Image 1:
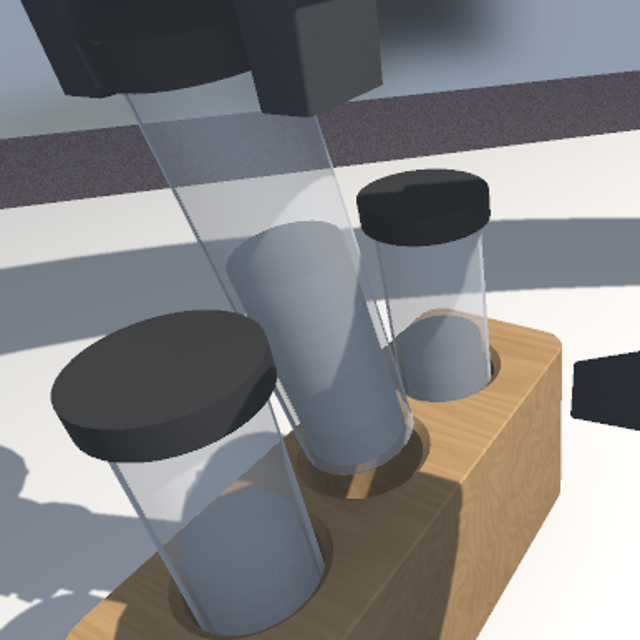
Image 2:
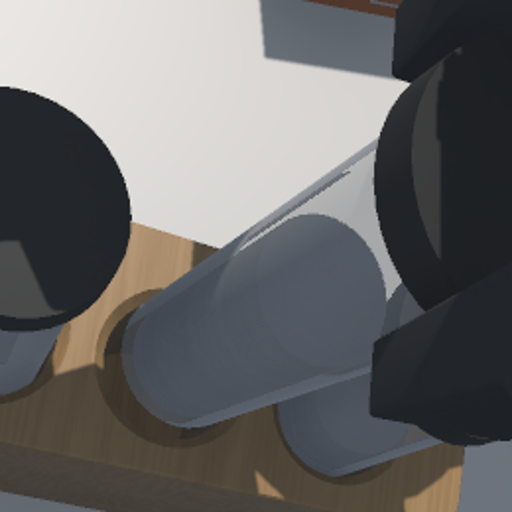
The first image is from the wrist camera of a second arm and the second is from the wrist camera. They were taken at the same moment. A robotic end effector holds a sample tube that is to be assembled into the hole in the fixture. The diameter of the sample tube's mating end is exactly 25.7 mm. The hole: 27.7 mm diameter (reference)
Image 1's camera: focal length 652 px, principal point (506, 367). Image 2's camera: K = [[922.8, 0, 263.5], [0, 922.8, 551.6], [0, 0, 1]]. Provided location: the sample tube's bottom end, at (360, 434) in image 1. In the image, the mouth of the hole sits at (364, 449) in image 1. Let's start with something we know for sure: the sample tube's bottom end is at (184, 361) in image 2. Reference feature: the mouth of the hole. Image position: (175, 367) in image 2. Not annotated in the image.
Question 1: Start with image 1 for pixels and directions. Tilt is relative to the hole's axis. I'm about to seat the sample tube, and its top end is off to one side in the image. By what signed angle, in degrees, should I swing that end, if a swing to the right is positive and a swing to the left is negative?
6°
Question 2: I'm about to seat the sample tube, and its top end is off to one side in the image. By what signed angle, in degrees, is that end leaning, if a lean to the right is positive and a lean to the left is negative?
-6°
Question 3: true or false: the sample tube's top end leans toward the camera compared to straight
true
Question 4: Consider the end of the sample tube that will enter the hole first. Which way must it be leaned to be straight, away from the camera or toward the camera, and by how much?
Toward the camera, 4°
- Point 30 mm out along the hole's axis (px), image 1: (340, 345)
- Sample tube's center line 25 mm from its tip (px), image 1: (327, 353)
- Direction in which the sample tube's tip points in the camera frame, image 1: [0.13, 0.74, 0.66]
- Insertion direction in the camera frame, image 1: [0.04, 0.80, 0.59]
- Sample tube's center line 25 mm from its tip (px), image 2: (244, 330)
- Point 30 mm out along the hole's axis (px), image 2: (226, 321)
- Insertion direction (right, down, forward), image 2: [-0.37, 0.07, 0.93]
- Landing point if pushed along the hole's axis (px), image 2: (176, 367)
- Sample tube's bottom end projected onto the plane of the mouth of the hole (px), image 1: (364, 450)
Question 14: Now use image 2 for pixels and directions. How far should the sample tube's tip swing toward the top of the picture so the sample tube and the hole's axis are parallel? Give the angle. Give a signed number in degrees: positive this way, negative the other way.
-3
